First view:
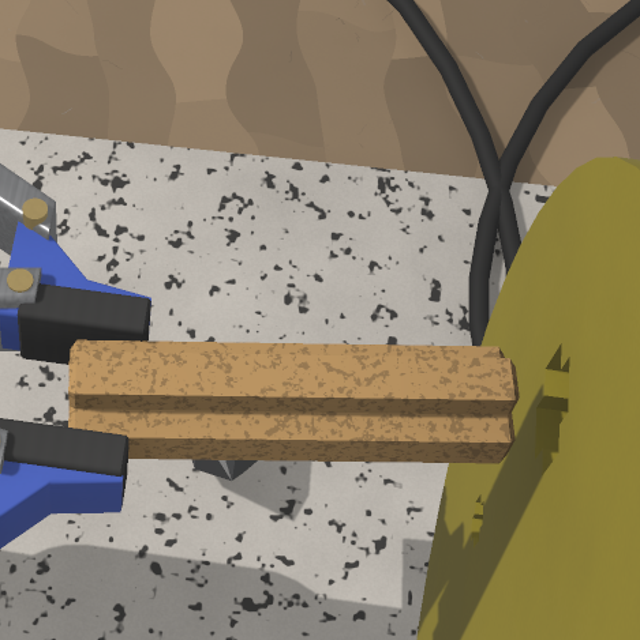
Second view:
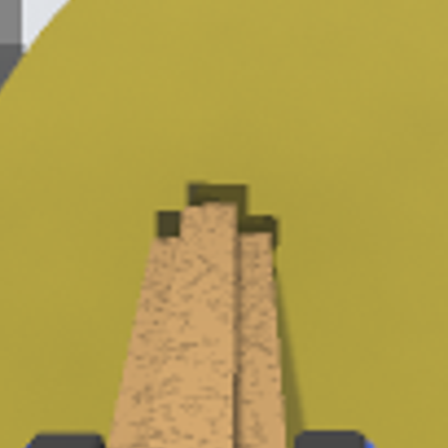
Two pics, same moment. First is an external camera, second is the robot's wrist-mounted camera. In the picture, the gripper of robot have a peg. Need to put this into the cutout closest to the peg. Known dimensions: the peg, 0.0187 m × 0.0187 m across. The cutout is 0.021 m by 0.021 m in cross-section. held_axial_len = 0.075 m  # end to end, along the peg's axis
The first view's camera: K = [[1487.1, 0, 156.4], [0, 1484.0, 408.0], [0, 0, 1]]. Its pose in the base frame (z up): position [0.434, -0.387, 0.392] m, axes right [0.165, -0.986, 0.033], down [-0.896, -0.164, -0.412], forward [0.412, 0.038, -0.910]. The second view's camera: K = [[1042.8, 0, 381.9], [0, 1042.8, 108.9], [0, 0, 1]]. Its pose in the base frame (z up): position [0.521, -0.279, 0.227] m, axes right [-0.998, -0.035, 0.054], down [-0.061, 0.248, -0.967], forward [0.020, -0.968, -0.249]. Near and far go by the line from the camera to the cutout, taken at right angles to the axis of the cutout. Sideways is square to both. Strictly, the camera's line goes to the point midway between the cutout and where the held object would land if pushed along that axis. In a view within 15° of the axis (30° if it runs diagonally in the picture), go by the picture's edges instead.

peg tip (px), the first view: (505, 405)
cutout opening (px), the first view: (551, 409)
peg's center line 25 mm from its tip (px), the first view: (361, 402)
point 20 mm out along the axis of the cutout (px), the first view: (437, 394)
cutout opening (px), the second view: (216, 242)
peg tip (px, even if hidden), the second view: (212, 256)
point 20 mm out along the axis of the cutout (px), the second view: (195, 291)
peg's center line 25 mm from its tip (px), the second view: (208, 325)
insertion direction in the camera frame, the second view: [0.00, -0.25, 0.97]
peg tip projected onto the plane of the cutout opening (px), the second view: (220, 238)
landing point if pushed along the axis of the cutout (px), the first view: (552, 411)
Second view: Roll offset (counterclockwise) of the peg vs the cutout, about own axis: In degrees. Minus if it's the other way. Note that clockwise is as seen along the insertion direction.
+3
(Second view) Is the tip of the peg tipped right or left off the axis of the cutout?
left
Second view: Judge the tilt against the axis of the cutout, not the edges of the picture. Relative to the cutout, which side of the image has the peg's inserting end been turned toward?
Left
